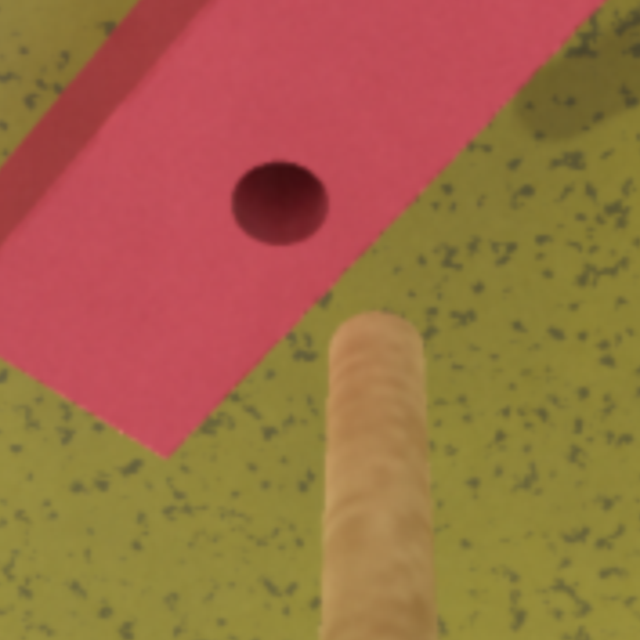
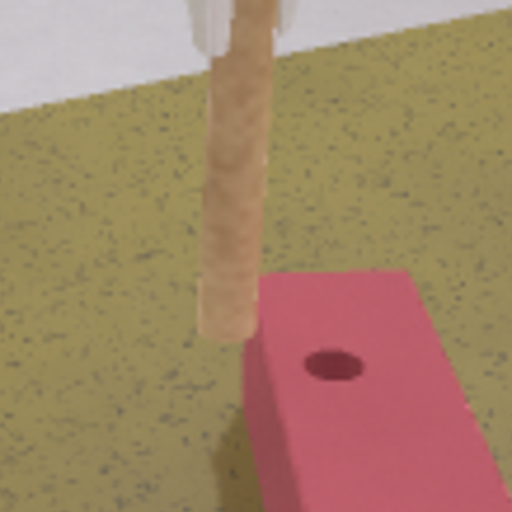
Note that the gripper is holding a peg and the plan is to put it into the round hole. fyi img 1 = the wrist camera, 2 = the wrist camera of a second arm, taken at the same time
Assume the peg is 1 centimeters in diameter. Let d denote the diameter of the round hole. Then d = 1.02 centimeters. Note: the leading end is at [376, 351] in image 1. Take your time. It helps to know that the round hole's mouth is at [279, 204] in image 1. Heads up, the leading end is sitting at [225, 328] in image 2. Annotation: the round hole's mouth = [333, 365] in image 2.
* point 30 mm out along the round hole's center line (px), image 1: [272, 374]
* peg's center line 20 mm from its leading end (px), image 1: [377, 466]
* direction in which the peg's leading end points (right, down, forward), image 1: [-0.01, -0.45, 0.89]
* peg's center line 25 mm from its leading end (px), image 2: [233, 196]
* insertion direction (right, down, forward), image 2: [0.06, 0.89, 0.45]
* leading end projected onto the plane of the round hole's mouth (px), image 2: [225, 351]
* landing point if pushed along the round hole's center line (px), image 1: [375, 327]
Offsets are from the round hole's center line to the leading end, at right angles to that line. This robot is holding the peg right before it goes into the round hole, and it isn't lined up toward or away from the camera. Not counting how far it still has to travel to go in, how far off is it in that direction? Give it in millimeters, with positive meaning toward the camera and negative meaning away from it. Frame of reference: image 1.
-15 mm
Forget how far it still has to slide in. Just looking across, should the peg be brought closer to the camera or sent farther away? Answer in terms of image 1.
closer
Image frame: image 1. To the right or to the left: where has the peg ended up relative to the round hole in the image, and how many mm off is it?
To the right, 10 mm
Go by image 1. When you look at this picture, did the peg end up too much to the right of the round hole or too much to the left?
right
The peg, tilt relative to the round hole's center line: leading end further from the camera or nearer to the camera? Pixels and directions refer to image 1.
further
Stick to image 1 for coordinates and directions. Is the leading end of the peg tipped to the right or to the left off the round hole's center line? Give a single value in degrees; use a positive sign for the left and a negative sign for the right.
-1
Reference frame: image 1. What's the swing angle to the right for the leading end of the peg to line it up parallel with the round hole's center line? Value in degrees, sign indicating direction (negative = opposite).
-1
